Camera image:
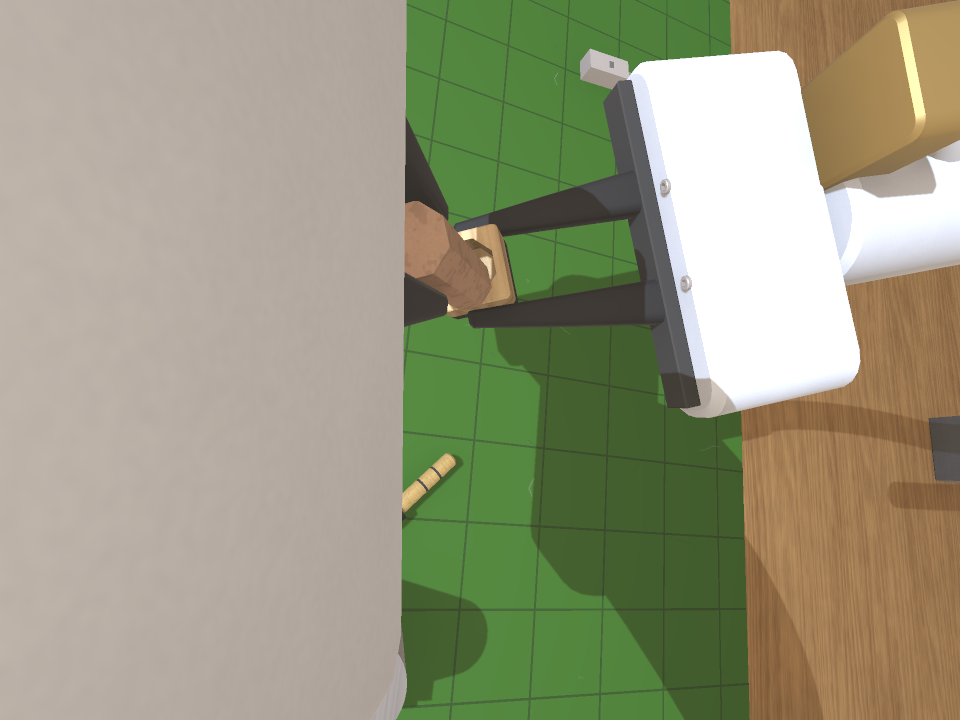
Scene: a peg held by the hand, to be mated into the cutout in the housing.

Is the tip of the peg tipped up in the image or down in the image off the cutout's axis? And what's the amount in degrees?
0°
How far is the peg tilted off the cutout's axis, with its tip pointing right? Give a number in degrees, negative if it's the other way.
0
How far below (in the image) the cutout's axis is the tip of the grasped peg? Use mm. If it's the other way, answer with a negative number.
5.4
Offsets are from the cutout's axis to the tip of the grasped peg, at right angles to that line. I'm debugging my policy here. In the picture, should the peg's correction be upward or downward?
Upward
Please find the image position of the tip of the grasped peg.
(465, 283)
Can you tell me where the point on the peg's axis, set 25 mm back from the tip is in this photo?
(446, 269)
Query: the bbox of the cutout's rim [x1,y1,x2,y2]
[438, 239, 495, 297]
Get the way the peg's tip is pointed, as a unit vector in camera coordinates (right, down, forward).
[0.17, 0.00, 0.99]
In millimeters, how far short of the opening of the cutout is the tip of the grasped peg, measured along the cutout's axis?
3.2 mm
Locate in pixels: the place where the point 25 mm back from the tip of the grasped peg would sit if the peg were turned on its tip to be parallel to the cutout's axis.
(446, 269)
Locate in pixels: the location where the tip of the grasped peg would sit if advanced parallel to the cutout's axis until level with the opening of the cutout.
(467, 285)
